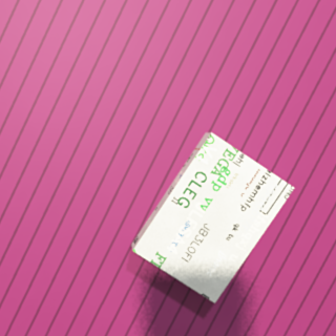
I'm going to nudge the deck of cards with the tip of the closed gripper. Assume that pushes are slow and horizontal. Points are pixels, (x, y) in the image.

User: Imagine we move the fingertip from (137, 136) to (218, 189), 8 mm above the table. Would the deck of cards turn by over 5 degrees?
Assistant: Yes
